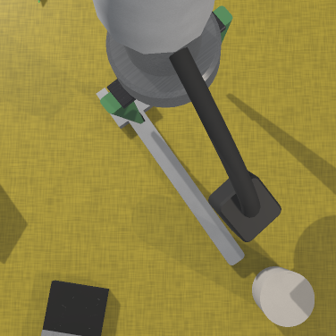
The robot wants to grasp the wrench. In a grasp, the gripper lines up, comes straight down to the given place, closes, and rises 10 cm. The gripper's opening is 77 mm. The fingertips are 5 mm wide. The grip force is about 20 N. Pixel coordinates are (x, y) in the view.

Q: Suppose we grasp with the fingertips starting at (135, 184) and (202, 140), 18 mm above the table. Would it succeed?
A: No
